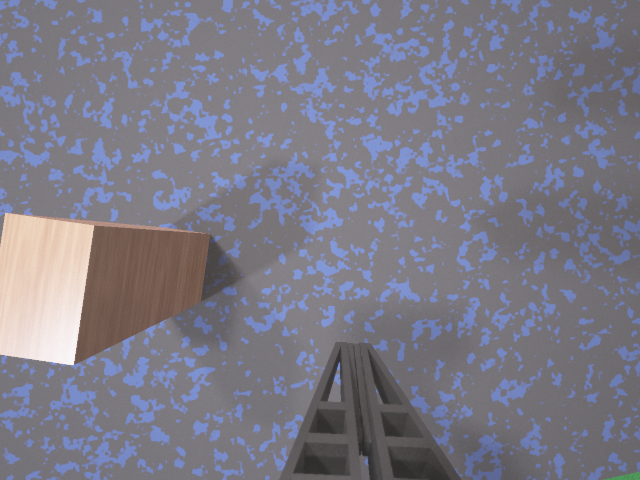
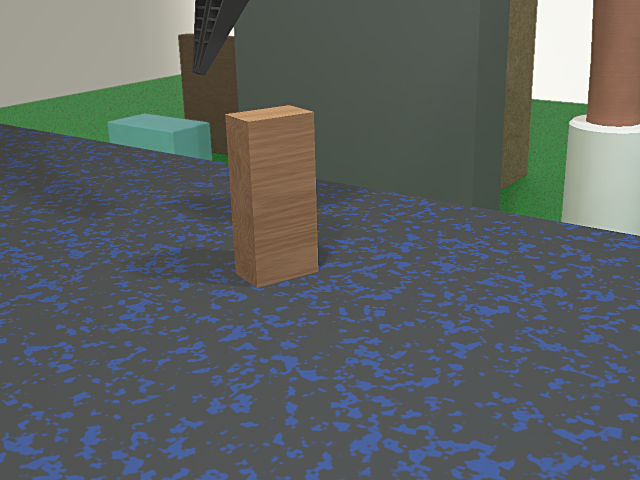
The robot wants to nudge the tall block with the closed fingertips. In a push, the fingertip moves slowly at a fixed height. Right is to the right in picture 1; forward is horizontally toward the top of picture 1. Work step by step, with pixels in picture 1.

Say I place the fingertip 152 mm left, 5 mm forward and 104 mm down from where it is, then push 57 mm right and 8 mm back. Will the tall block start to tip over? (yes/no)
Center of mass: (136, 272)
Path: (89, 282) to (181, 295)
The push is 15 mm up, and the edge of the base is 17 mm past the center of mass.
Tipping takes table friction over about 1.1, and most tables have less.
Answer: no
